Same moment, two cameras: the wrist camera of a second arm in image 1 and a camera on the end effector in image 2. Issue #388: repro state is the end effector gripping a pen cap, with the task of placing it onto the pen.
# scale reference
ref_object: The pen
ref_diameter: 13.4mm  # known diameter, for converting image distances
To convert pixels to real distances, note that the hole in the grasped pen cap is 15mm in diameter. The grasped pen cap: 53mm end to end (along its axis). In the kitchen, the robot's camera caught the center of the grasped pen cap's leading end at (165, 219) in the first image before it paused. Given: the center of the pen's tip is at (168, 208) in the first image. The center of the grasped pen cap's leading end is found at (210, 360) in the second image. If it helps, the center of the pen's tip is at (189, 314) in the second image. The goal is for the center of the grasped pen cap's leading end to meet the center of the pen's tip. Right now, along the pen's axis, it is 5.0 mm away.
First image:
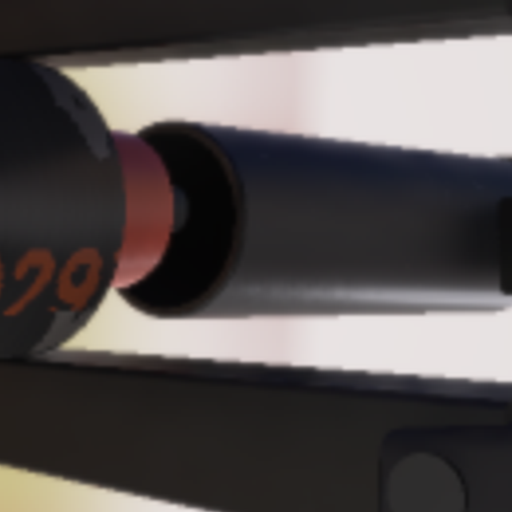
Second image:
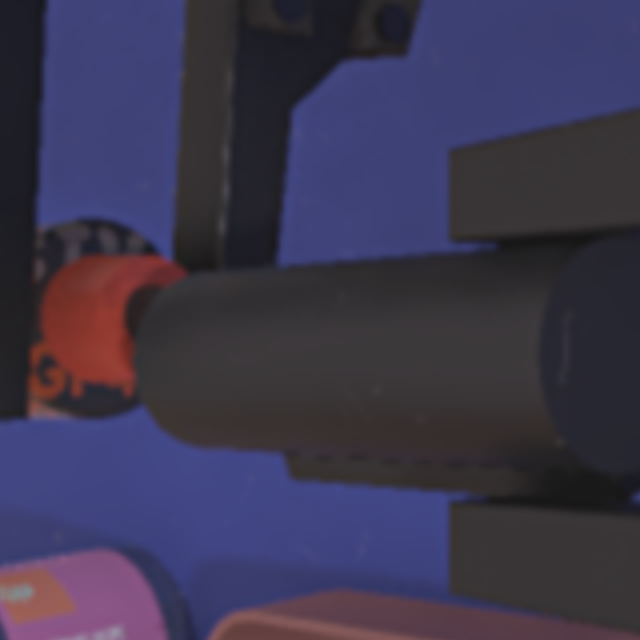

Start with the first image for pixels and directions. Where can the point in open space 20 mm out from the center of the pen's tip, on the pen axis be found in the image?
(314, 208)
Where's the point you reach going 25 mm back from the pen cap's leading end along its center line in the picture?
(335, 227)
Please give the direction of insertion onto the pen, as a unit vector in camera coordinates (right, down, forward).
[-0.72, 0.00, -0.70]
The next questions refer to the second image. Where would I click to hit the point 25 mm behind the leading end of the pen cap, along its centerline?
(375, 358)
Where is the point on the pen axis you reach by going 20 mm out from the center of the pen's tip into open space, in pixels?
(317, 308)
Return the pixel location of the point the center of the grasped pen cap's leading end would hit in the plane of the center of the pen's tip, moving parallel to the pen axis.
(181, 361)
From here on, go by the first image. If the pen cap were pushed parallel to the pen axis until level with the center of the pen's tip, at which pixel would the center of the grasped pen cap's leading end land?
(125, 219)
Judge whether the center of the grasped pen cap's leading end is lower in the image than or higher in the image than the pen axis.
Lower
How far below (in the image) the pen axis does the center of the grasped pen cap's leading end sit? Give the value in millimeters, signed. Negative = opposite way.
+0.9
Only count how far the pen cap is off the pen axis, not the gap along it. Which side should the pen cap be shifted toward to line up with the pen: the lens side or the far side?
the lens side
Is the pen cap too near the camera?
No
